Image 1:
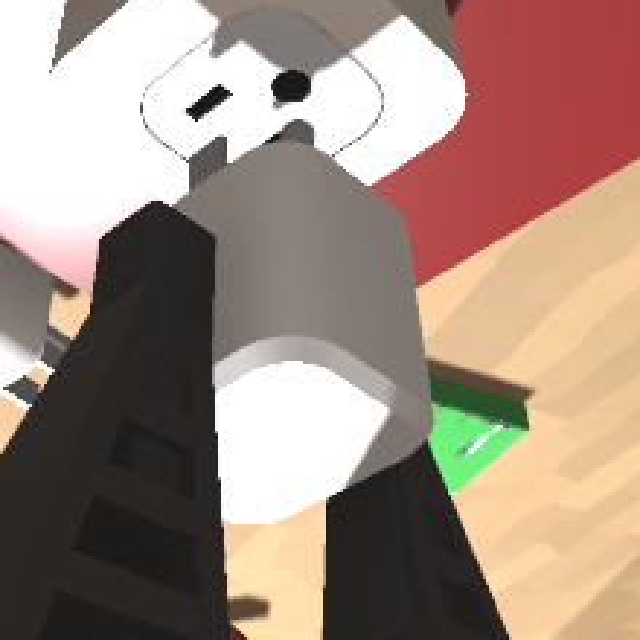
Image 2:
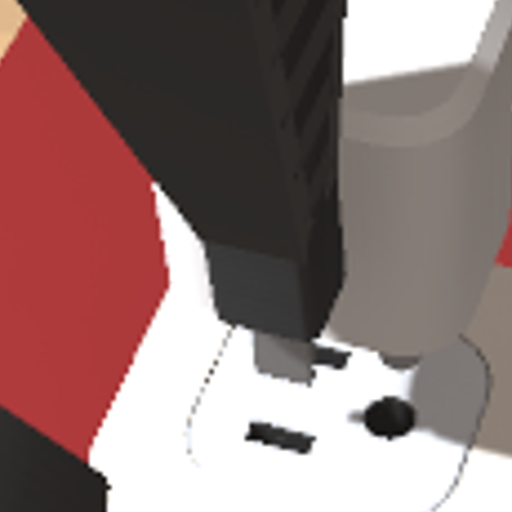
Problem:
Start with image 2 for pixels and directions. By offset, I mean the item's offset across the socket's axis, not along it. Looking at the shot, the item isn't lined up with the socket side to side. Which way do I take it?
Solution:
Left
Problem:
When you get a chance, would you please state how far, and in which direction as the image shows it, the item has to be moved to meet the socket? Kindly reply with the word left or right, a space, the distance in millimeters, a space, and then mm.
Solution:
left 1.3 mm
